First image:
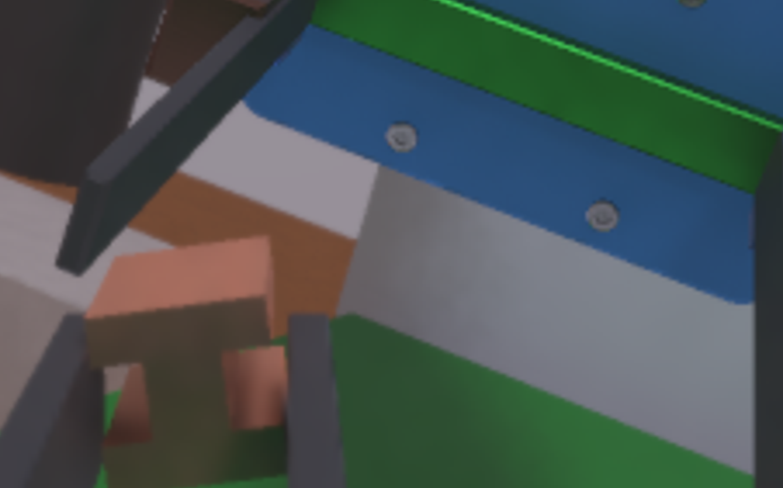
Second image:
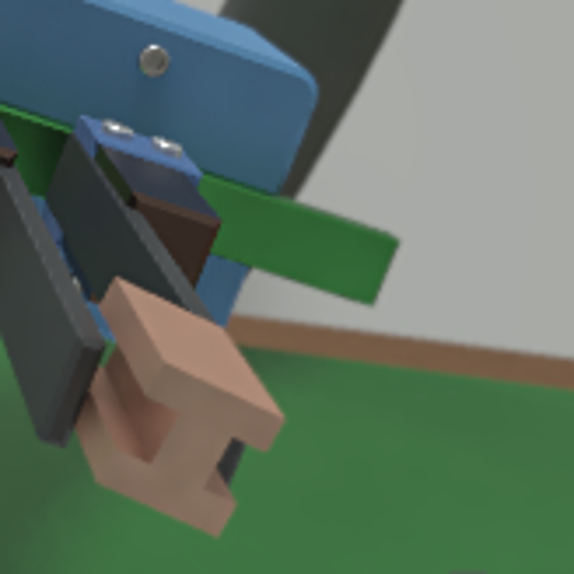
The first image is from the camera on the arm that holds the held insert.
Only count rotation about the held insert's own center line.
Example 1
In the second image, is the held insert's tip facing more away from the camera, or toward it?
toward

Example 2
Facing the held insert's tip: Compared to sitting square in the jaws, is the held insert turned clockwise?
yes

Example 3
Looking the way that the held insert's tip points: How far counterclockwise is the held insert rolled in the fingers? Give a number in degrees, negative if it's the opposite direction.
8

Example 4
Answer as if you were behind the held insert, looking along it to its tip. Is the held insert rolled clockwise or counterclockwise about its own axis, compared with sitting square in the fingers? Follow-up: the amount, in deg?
counterclockwise, 8°
